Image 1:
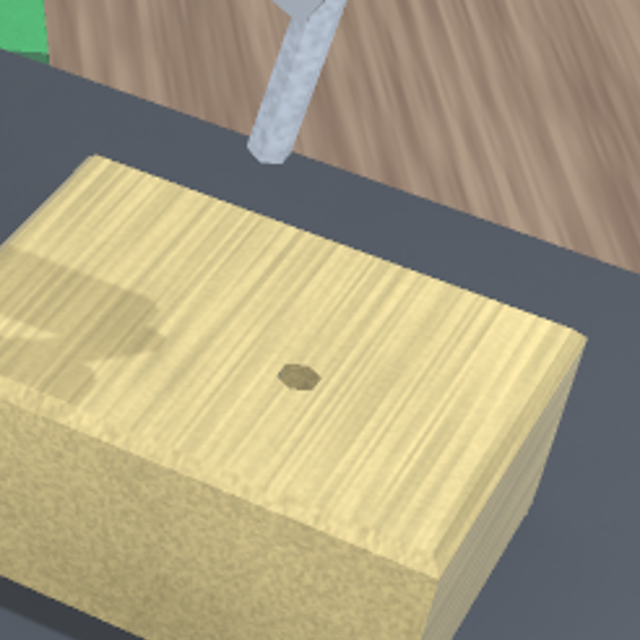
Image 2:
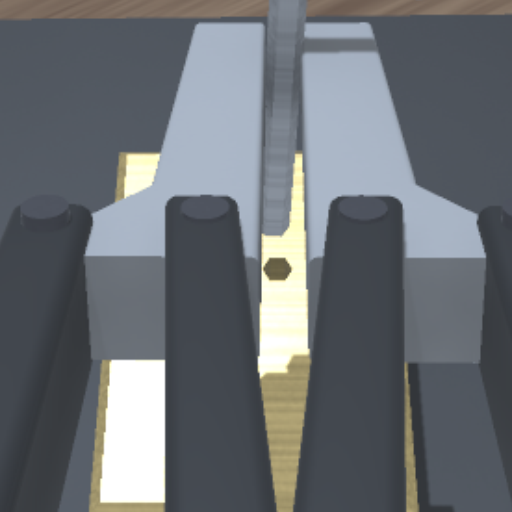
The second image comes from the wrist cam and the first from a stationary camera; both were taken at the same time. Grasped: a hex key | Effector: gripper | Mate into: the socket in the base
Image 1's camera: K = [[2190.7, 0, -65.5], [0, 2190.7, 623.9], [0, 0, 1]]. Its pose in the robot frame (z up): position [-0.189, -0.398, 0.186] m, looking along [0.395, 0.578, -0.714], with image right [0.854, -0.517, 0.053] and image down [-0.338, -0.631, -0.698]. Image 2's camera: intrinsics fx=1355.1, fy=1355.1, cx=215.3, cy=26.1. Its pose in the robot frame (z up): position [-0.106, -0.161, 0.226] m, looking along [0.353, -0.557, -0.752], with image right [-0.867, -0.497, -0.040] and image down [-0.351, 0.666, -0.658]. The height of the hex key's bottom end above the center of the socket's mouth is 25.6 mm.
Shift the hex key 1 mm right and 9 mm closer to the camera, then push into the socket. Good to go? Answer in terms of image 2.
Not yet. That move goes the wrong way. Tilt the hex key's tail end 3° left and 9° closer to the camera, pivoting on its tip. Shift the hex key 1 mm right and 9 mm farther from the camera. Then push it straight in.
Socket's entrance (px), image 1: x=298, y=377
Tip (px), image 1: x=267, y=151
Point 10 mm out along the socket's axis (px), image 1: x=314, y=304
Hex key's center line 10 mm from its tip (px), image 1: x=295, y=74
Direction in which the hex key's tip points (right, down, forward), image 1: [-0.16, 0.60, 0.79]
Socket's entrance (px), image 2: x=277, y=269
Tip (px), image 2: x=273, y=227
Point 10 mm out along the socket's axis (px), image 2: x=276, y=235
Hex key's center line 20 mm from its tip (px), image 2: x=279, y=127
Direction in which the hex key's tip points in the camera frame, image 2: [-0.02, 0.76, 0.65]
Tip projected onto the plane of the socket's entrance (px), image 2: x=274, y=316
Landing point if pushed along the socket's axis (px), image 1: x=230, y=347
